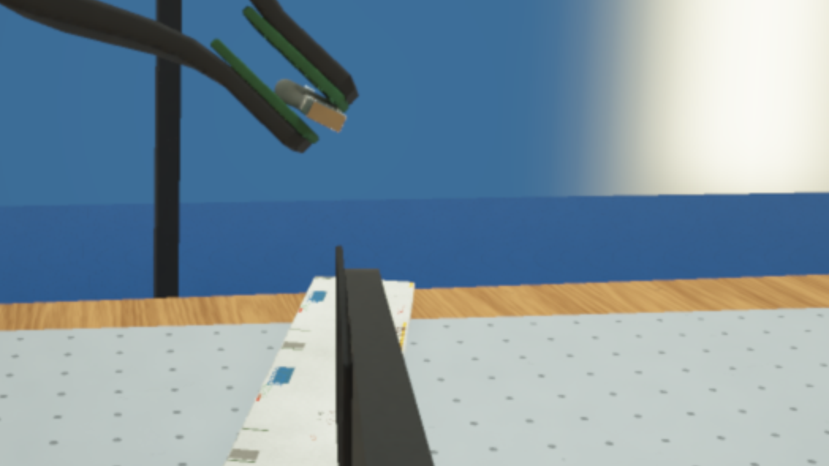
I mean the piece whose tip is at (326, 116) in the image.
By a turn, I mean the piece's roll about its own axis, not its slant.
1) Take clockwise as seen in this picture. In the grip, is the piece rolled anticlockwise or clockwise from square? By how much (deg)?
18° anticlockwise

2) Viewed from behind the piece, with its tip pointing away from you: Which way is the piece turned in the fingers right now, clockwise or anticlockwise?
clockwise

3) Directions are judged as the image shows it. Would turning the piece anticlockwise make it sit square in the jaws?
no
